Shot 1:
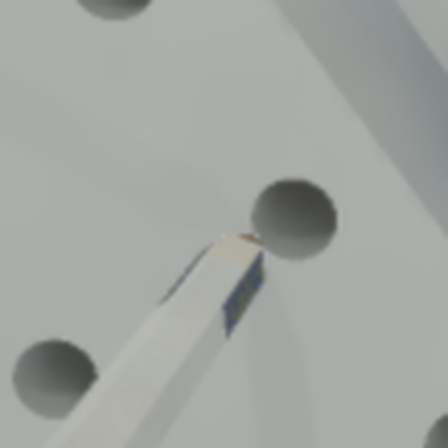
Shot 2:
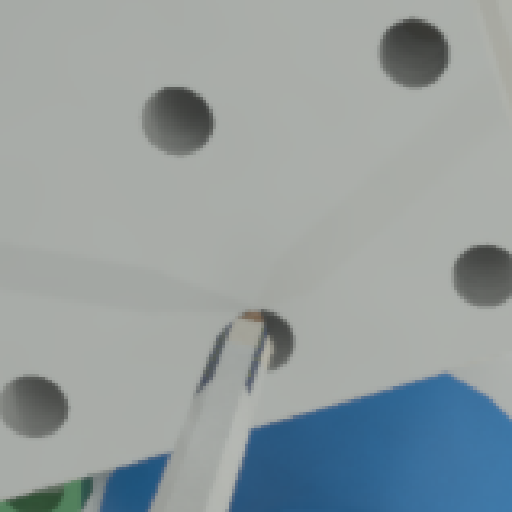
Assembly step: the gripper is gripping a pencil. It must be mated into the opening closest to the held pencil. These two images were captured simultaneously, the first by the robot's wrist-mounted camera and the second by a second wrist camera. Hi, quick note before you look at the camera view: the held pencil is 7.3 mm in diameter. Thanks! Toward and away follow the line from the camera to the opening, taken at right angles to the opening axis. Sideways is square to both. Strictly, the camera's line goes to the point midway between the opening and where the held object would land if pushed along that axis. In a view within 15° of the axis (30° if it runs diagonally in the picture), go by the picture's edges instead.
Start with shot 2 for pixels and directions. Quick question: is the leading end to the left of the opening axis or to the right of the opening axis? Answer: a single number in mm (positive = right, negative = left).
-2.3

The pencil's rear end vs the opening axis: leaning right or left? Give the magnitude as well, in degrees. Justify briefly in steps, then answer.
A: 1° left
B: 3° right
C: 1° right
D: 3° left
Leading end at (255, 309)
50 mm back along its center line: (201, 474)
If it were straight, that would be at (180, 468)
The difference has a component of 21.2 px right
At about 9.63 px/mm, that's 21.2 / 9.63 = 2.2 mm
Its rear end leans asin(2.2 / 50) = 3° that way, so its leading end points left
=> B

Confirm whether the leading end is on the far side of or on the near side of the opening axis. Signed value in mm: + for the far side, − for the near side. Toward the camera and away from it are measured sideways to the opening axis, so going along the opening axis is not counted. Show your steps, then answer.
Shot 2: leading end at (255, 309), opening at (260, 341)
Shot 1: leading end at (254, 235), opening at (294, 219)
Let g be the gap along the axis, d the offset away from shot 2's camera, and s the offset to the right in shot 2
s ≈ -2.3 mm
In shot 2 it looks -3.7 mm out along the axis: 0.38 g + 0.92 d + 0.01 s = -3.7
In shot 1 it looks 3.6 mm out along the axis: 0.33 g - 0.36 d - 0.87 s = 3.6
Solving: g = 0.3 mm, d = -4.1 mm
=> -4.1
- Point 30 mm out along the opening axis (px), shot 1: (241, 312)
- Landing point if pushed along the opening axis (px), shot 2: (255, 309)
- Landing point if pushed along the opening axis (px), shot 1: (255, 235)
